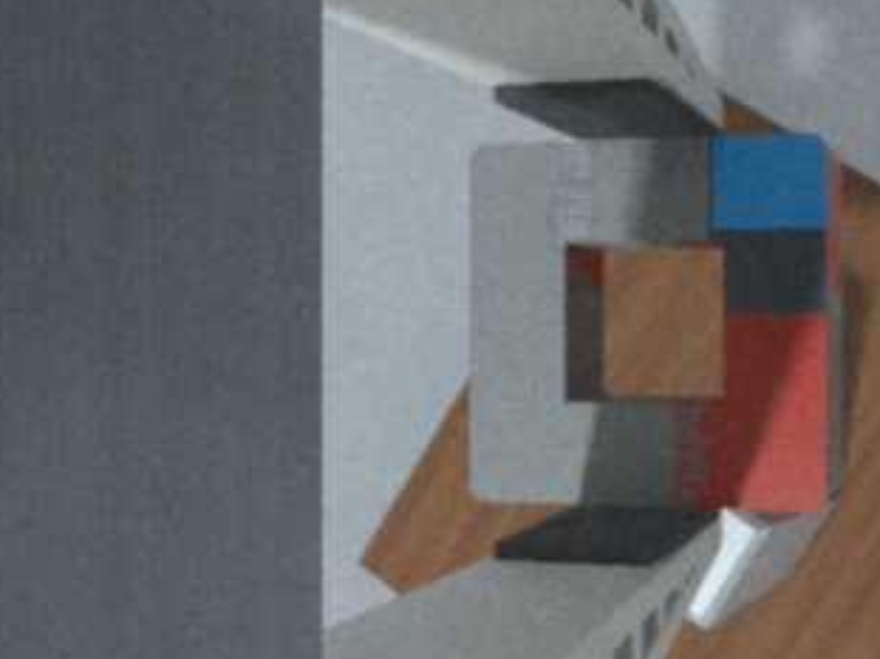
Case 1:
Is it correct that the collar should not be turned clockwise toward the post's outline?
No
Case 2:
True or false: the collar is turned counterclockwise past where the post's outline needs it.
True
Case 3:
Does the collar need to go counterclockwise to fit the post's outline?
No
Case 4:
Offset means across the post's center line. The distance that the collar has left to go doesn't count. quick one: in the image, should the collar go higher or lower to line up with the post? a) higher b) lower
b
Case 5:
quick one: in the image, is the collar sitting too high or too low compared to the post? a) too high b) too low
a
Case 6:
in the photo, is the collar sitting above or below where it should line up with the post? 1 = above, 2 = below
1
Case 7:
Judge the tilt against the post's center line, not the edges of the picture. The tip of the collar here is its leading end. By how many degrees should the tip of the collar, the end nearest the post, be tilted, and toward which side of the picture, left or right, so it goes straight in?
3° to the right
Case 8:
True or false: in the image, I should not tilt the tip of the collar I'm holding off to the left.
True
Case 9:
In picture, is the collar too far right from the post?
Yes
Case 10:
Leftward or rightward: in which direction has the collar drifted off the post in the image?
Rightward
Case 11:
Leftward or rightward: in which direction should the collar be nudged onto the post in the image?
Leftward
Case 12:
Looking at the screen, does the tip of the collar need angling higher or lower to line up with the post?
Lower
